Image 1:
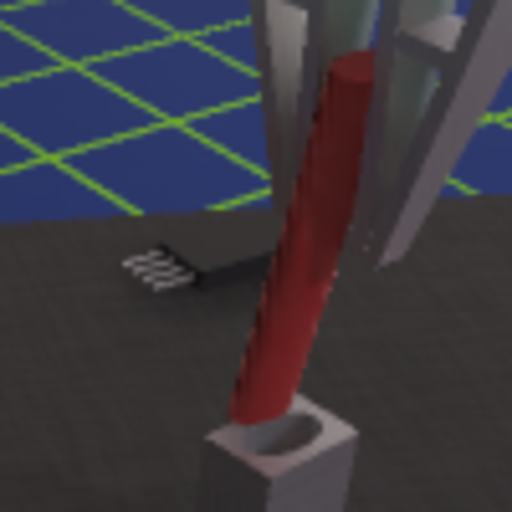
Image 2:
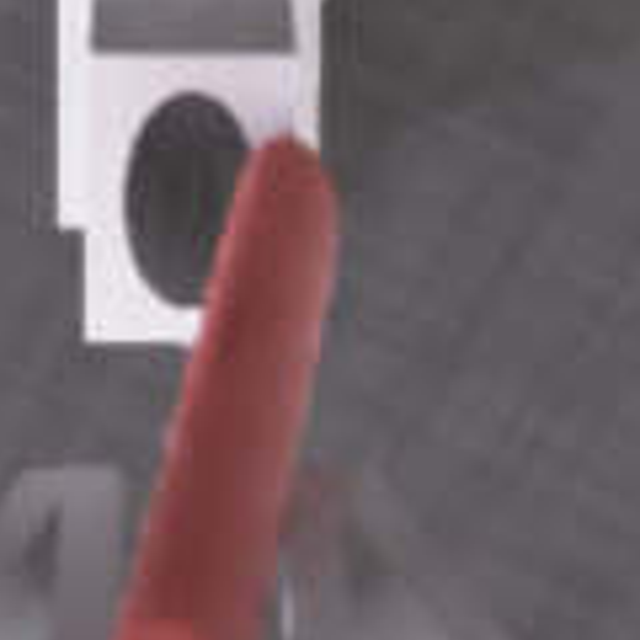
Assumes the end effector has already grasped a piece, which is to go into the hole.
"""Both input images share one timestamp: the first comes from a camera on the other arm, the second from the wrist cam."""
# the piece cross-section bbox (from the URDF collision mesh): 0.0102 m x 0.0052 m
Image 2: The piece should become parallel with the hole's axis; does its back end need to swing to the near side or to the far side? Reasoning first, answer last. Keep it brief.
If it were straight, the piece would be seen about 23° from end-on
It's seen about 25° from end-on
Its back end leans 25 - 23 = 2° to the far side, so its leading end points to the near side
So: Near side
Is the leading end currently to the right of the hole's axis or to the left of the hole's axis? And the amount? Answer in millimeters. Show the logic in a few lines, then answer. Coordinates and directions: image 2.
Leading end at (285, 227), hole at (190, 201)
Gap along the axis ≈ 0.5 mm
Pushed straight in, it lands at (285, 223)
Its miss has a component of 94.2 px right
Scale that way ≈ 20.42 px/mm
Offset = 94.2 / 20.42 = 4.6 mm
So: Right, 4.6 mm
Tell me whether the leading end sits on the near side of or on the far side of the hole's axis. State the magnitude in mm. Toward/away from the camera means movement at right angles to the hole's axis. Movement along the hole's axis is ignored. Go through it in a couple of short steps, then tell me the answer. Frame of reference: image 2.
Image 2: leading end at (285, 227), hole at (190, 201)
Image 1: leading end at (259, 408), hole at (282, 433)
Let g be the gap along the axis, d the offset away from image 2's camera, and s the offset to the right in image 2
s ≈ 4.6 mm
In image 2 it looks 1.3 mm out along the axis: 0.38 g + 0.92 d - 0.03 s = 1.3
In image 1 it looks 2.4 mm out along the axis: 0.83 g + 0.46 d + 0.3 s = 2.4
Solving: g = 0.5 mm, d = 1.4 mm
So: Far side, 1.4 mm
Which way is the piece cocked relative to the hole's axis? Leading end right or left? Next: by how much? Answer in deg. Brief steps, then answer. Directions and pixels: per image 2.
Leading end at (285, 227)
30 mm back along its center line: (213, 532)
If it were straight, that would be at (307, 514)
The difference has a component of 94.4 px left
At about 24.73 px/mm, that's 94.4 / 24.73 = 3.8 mm
Its back end leans asin(3.8 / 30) = 7° that way, so its leading end points right
So: Right, 7°
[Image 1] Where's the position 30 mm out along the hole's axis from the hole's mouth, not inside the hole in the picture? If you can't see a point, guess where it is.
(321, 199)
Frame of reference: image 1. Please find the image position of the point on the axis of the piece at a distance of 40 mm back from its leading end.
(352, 108)
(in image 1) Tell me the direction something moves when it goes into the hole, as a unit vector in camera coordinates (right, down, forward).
[-0.06, 0.83, 0.56]
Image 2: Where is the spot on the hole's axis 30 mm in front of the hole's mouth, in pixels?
(191, 483)
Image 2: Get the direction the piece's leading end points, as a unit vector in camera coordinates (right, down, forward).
[0.10, -0.36, 0.93]
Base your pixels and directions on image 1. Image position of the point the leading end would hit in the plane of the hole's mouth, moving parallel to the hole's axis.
(258, 411)
